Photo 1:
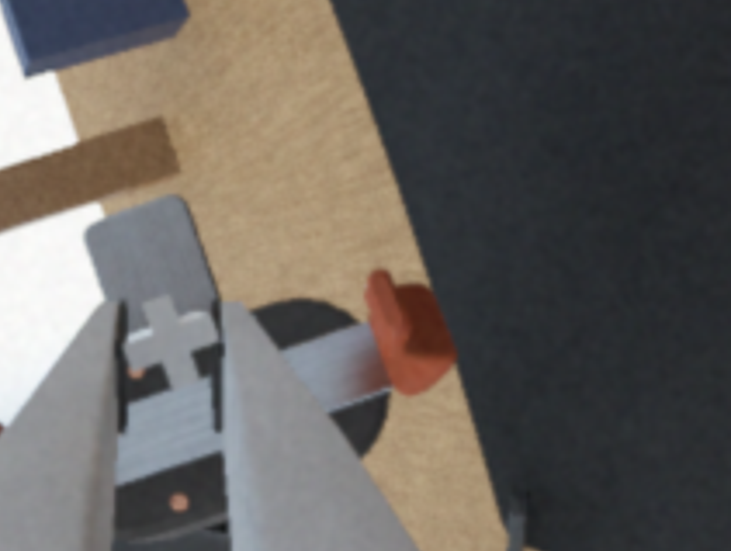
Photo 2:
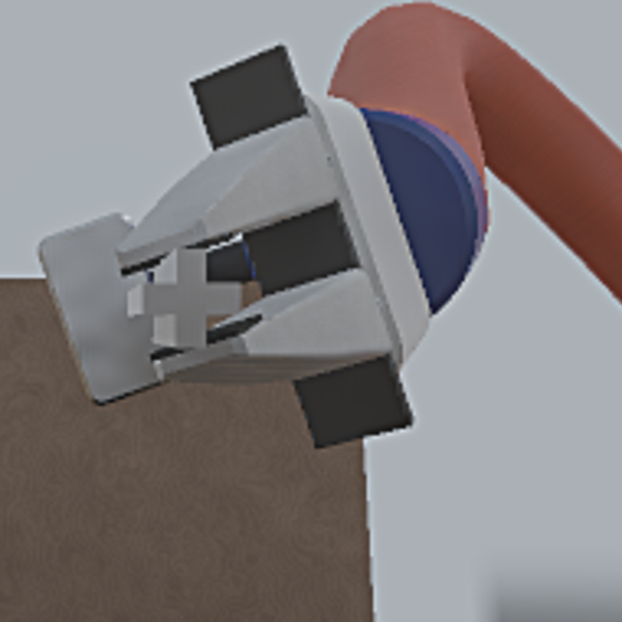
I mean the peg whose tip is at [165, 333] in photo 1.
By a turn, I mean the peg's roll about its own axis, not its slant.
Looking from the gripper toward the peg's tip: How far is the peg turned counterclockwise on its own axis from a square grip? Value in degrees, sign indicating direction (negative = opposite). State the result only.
19
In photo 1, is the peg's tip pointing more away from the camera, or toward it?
Away
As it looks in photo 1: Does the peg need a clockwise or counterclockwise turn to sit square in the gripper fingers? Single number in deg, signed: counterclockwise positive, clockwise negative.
-19
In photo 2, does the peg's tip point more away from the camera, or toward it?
Toward
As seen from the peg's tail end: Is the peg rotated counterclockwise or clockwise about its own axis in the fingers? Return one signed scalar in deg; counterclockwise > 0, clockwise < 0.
19
